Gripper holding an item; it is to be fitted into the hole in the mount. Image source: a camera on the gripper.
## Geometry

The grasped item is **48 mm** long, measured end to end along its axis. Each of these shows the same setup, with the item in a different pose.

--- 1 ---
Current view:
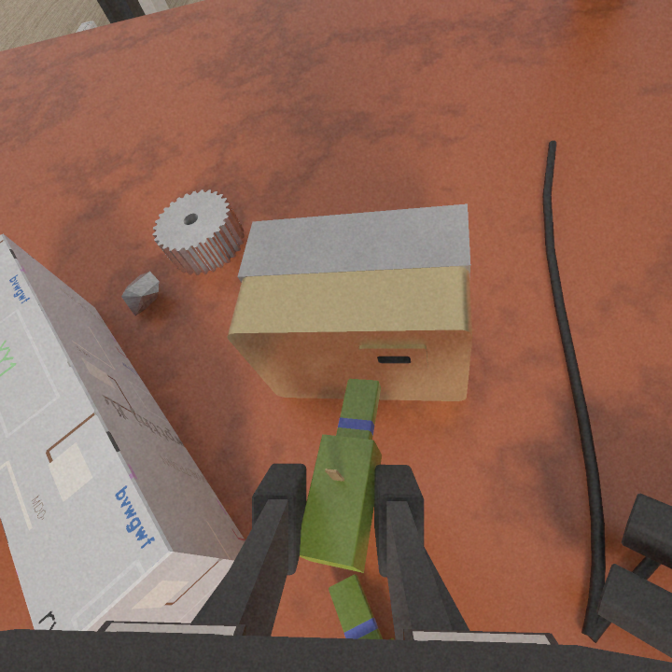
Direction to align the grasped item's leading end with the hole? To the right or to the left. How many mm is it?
Right, 8.2 mm

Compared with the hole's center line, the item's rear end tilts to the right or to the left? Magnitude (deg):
Left, 5.5°
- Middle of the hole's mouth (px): (394,359)

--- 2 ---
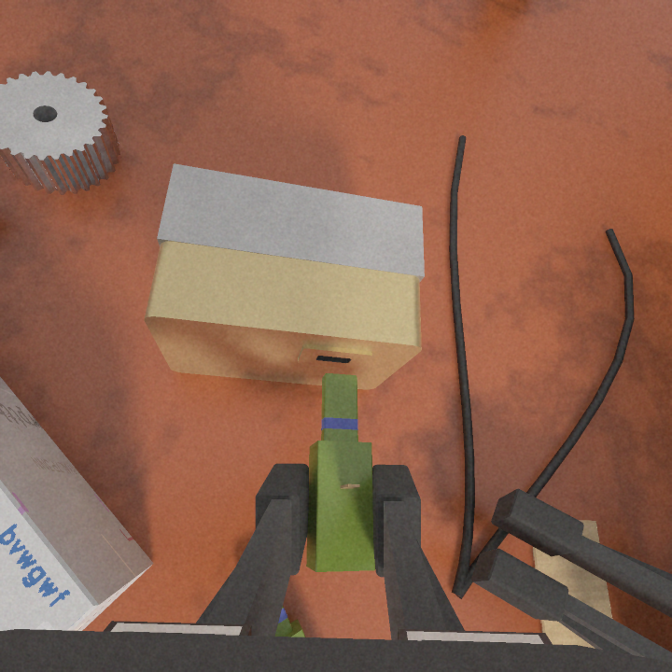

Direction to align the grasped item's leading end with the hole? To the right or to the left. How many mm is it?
Left, 1.9 mm

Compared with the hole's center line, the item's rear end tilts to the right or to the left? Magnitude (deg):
Right, 2.2°
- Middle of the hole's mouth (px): (333,359)
